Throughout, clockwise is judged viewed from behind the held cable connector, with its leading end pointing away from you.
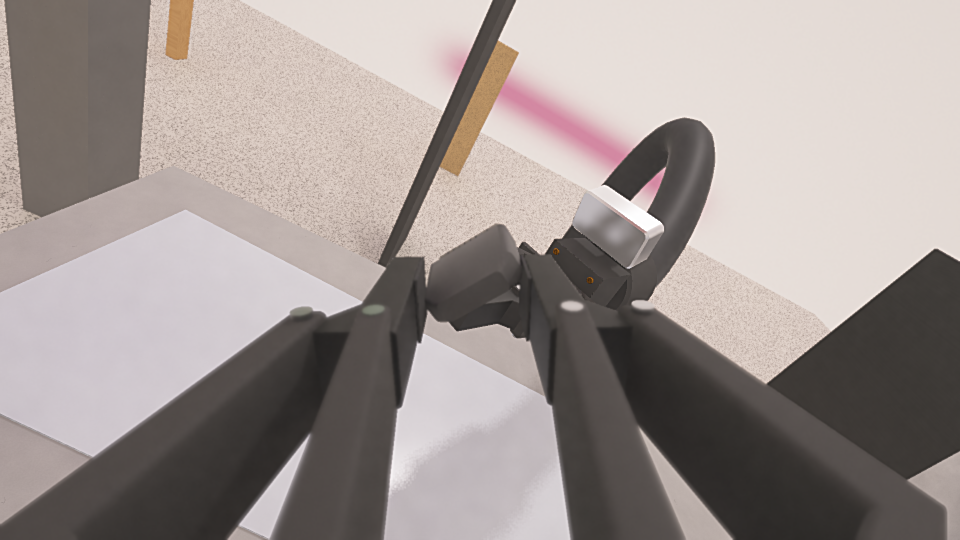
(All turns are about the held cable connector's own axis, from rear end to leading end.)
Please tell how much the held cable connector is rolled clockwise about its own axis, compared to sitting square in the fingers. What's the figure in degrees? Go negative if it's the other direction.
-31
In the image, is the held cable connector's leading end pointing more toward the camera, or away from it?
Away
